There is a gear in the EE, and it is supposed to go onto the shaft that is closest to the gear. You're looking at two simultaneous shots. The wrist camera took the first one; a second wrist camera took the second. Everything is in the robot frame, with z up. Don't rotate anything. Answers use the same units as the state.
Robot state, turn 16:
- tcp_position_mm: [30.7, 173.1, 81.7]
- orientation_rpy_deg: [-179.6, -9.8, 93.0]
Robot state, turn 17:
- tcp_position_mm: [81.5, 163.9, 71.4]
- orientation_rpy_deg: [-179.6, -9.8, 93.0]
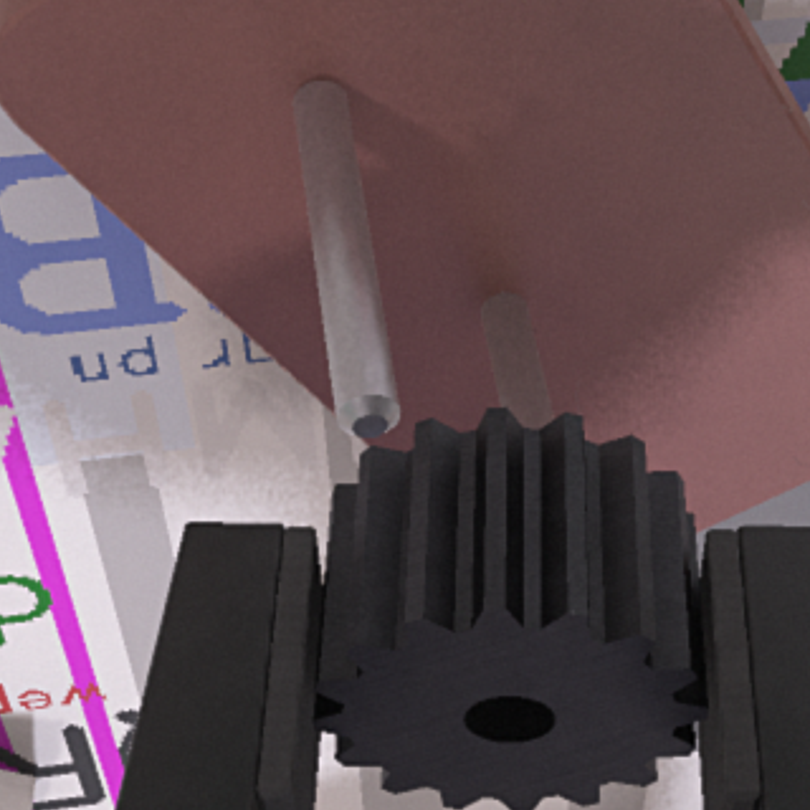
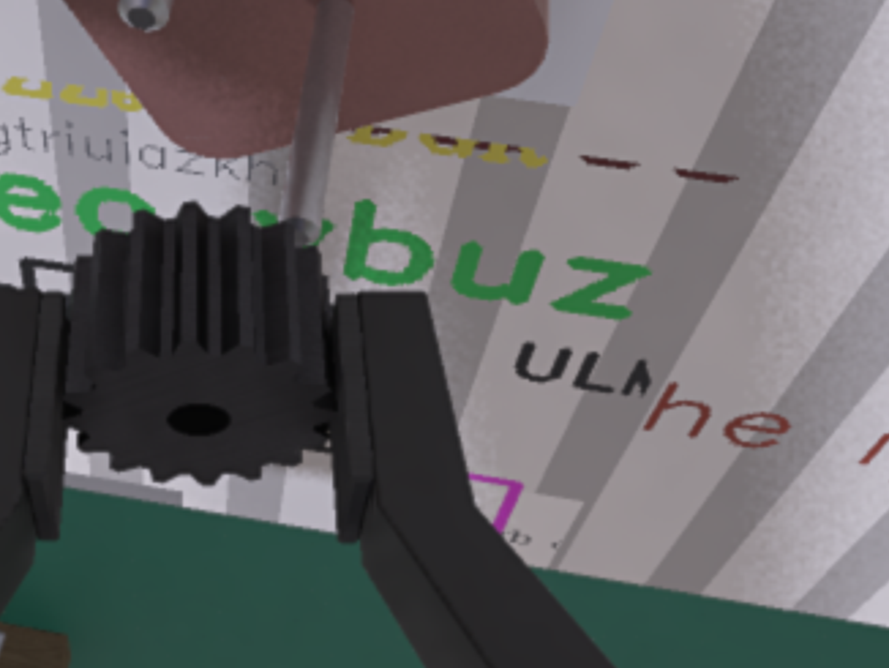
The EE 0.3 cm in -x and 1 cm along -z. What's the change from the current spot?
[-3.0, 0.0, -10.0]

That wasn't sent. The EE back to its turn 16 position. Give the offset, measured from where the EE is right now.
[-50.8, 9.2, 10.3]

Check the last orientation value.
[-179.6, -9.8, 93.0]
